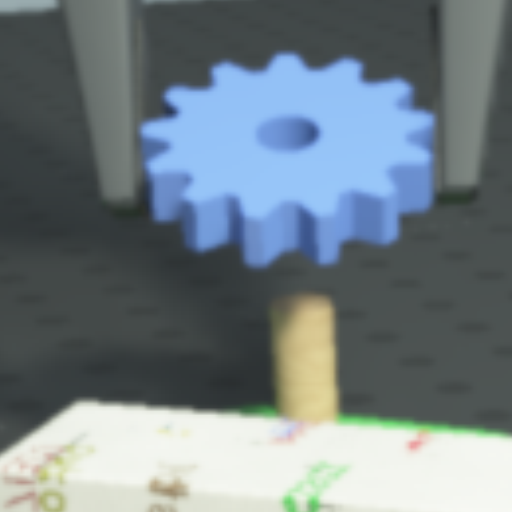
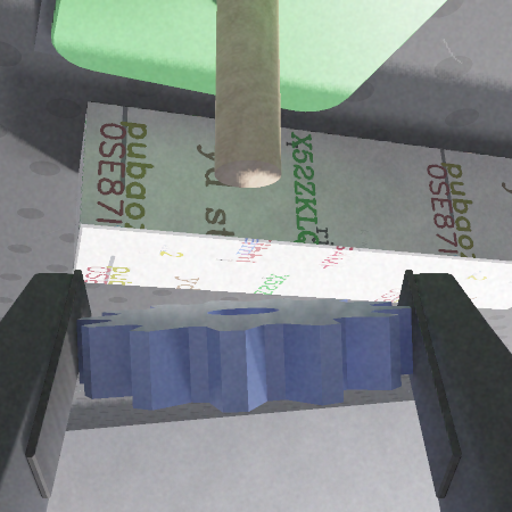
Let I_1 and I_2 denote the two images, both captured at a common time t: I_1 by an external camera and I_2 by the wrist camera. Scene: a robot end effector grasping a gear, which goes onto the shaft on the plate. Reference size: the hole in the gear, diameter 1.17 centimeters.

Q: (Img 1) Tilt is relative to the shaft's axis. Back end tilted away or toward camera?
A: toward
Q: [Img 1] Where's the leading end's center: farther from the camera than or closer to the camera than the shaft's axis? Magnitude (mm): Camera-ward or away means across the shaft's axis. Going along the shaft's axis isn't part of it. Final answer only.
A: 1 mm closer
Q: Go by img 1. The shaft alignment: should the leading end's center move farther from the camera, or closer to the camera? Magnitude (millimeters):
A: 1 mm farther
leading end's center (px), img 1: (289, 181)
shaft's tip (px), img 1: (300, 303)
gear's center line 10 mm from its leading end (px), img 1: (287, 134)
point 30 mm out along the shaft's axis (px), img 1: (292, 145)
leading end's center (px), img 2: (243, 311)
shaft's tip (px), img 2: (247, 174)
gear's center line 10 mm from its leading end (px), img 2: (245, 372)
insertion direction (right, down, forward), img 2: [0.00, -0.96, 0.27]
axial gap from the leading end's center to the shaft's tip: 24 mm
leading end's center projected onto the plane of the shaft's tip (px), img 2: (243, 176)
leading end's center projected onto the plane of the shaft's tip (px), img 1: (296, 305)
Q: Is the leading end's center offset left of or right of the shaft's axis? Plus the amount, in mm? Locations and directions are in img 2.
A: 1 mm left
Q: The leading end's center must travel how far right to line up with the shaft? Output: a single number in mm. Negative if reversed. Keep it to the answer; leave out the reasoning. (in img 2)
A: 1
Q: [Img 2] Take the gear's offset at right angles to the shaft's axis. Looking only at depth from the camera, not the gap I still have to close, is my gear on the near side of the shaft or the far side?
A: It's on the far side.
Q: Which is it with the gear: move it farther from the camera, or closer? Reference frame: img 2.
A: Move it closer to the camera, 1 mm.
